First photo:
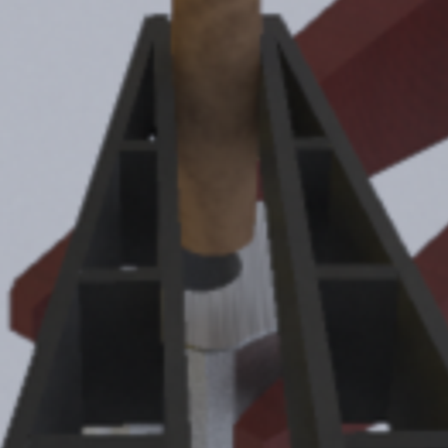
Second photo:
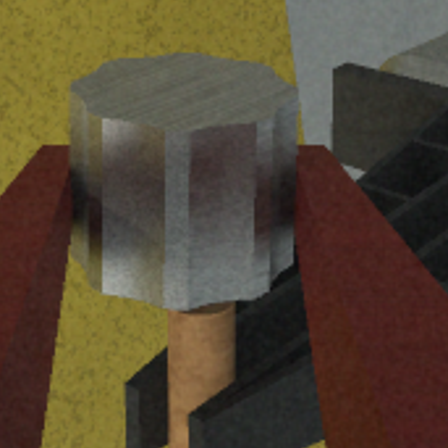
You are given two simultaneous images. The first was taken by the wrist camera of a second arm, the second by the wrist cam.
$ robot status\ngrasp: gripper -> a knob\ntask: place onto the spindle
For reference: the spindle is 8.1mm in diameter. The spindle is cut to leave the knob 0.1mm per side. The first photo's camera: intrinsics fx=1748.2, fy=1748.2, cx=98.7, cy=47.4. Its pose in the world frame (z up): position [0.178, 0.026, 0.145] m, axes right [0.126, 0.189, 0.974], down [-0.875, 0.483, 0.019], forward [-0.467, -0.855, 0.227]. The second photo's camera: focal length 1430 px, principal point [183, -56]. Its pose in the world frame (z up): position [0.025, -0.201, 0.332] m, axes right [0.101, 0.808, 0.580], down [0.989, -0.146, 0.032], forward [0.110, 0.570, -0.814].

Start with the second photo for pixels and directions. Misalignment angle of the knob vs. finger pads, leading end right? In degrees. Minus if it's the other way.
-1

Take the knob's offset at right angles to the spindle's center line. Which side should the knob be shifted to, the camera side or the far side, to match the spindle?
The far side, 0.7 mm.

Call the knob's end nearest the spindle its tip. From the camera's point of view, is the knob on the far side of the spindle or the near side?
The near side
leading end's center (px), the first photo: [200, 266]
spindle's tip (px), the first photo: [213, 230]
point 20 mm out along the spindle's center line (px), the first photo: [211, 390]
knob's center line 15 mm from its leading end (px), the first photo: [202, 383]
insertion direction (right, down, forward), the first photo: [-0.02, -0.87, -0.50]
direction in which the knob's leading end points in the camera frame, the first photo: [-0.05, -0.87, -0.49]
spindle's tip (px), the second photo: [200, 299]
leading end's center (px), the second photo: [181, 257]
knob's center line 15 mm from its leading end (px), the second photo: [183, 138]
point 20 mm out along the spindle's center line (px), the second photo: [199, 141]
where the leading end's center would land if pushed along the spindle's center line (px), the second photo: [182, 301]
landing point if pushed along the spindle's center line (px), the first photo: [200, 218]

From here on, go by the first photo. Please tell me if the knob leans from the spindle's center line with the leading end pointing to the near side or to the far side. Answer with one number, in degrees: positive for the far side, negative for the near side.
0
